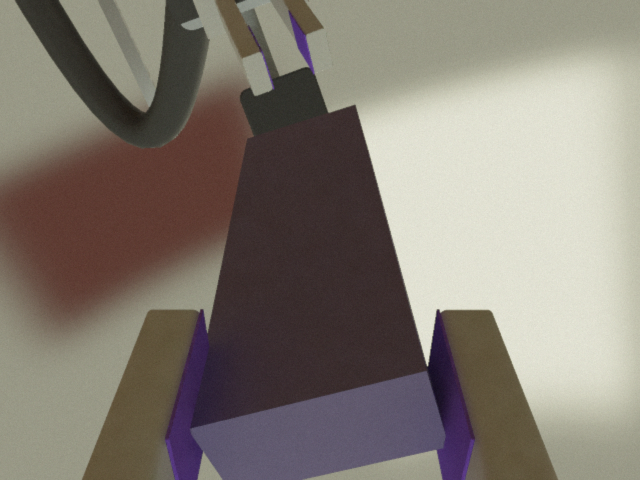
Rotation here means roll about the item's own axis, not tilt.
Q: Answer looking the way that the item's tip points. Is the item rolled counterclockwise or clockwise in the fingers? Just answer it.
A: counterclockwise
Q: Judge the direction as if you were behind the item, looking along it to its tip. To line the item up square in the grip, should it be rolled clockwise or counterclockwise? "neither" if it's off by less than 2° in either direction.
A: clockwise
